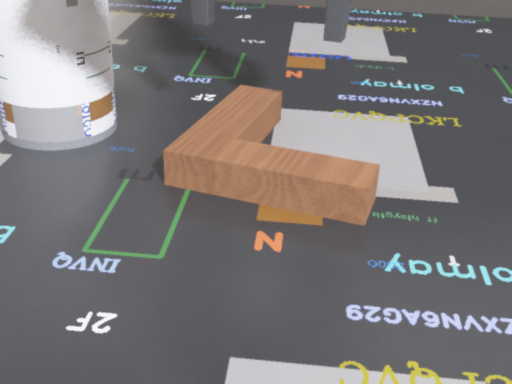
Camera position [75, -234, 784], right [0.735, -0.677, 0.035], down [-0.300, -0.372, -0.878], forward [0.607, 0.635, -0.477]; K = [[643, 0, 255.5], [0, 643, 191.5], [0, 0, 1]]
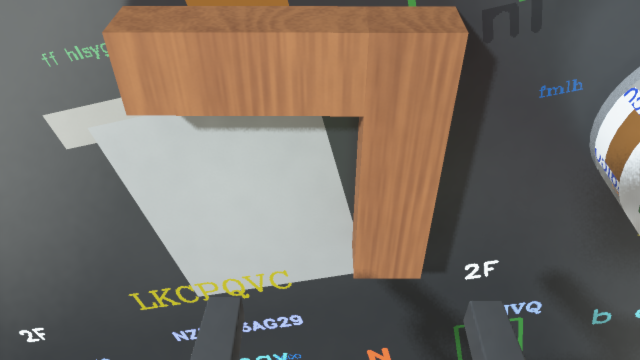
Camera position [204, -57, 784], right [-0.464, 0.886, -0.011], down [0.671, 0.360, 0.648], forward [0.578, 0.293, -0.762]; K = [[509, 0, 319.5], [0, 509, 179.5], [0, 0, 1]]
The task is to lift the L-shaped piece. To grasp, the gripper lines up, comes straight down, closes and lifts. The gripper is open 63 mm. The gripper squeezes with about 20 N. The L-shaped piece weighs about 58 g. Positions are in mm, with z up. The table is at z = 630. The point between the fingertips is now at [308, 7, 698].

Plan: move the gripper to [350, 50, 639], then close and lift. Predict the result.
The fingers miss it, and close on air.

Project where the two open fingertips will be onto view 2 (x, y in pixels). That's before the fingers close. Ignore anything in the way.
[314, 275] and [456, 277]

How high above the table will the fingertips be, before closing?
9 mm
